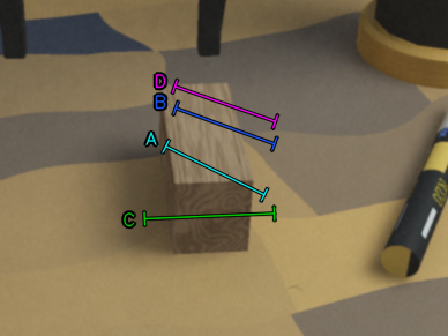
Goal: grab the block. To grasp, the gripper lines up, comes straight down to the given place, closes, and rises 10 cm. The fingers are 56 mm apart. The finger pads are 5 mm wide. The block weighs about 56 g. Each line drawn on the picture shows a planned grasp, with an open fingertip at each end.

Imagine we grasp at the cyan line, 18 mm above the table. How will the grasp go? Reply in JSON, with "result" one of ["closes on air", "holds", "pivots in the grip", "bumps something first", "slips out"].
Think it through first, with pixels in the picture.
Open fingertips: [165, 146] and [264, 194]
Way in: a finger hits the block at [169, 108].
Answer: {"result": "bumps something first"}
